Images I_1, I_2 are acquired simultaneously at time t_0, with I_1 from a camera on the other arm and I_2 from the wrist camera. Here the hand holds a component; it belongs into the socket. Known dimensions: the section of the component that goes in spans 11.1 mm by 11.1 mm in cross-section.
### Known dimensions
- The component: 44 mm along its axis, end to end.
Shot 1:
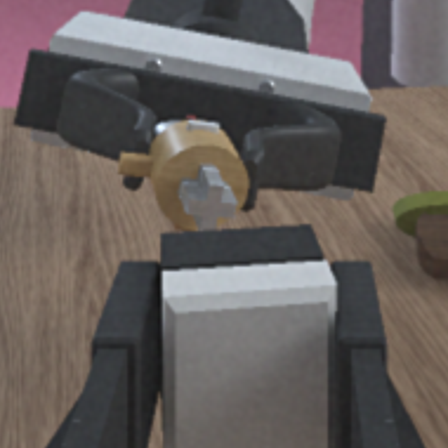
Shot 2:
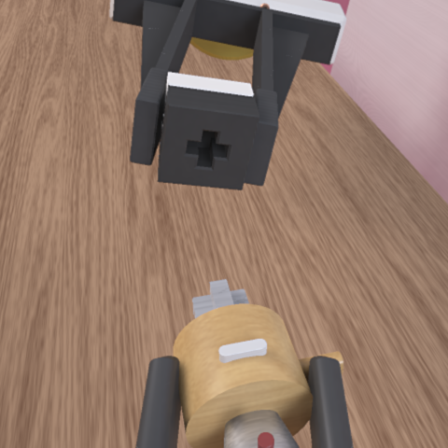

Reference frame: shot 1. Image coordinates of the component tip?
x=212, y=208
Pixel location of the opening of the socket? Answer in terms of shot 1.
x=236, y=302
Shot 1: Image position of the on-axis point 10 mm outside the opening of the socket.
x=230, y=275
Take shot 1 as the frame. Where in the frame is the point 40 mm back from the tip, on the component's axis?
x=183, y=143
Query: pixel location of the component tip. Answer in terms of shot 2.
x=218, y=299
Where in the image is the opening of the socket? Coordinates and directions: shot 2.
x=207, y=150
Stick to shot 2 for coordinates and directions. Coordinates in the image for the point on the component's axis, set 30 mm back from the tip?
x=253, y=427
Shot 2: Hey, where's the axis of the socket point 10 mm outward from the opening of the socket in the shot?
x=209, y=169
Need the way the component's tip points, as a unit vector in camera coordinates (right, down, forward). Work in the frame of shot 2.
[-0.23, -0.53, 0.82]
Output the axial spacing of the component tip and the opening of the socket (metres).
0.053 m
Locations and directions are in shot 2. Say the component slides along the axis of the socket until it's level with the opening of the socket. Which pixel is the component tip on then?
x=205, y=165
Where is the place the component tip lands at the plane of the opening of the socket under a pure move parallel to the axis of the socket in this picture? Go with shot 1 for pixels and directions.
x=235, y=333
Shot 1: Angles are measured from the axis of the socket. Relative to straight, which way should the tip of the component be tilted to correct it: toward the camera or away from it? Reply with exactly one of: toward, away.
toward
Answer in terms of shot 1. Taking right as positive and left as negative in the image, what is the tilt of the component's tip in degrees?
6°
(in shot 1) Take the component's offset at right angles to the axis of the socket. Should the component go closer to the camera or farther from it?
Closer
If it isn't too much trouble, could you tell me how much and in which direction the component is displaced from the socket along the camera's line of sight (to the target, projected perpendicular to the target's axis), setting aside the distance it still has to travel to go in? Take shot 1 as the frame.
5 mm away from the camera
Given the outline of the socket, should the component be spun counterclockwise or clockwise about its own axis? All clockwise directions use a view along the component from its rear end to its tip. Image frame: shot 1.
Clockwise
